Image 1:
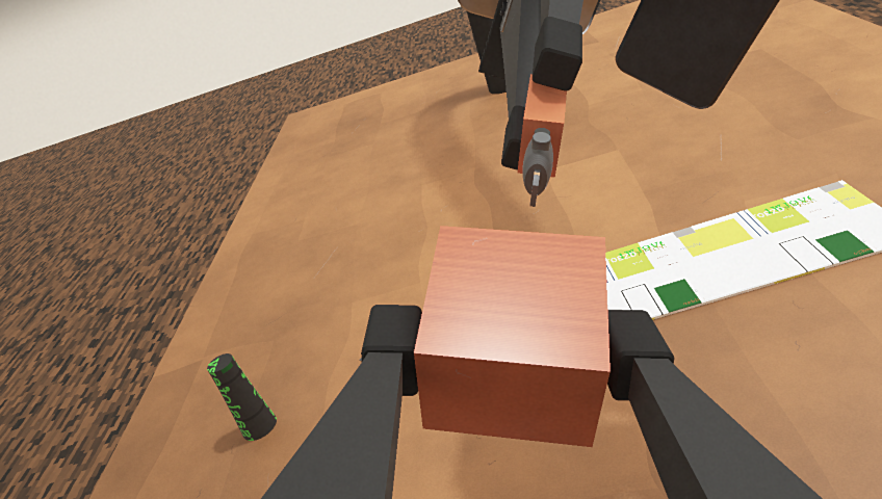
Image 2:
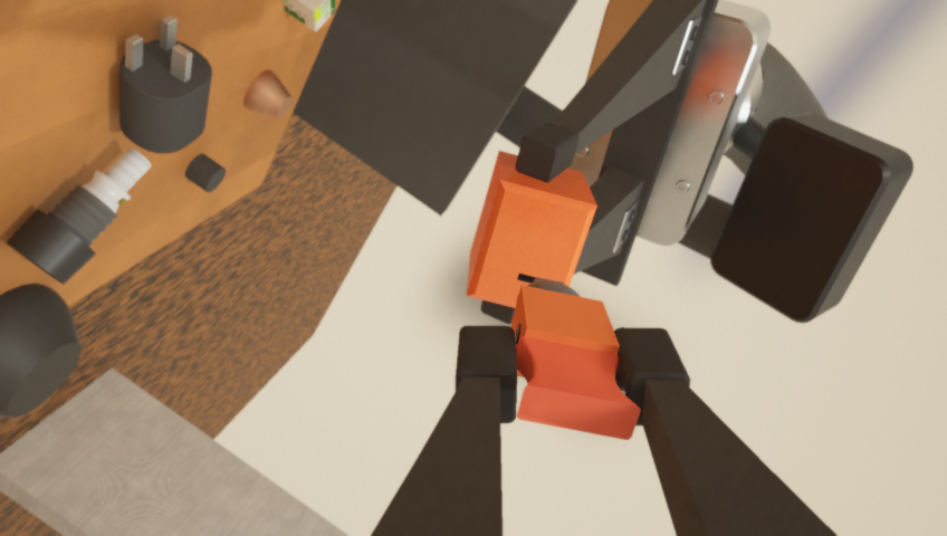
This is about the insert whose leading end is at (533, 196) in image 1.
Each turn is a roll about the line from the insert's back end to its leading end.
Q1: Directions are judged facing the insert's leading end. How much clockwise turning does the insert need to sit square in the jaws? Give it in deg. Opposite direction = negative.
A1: +12
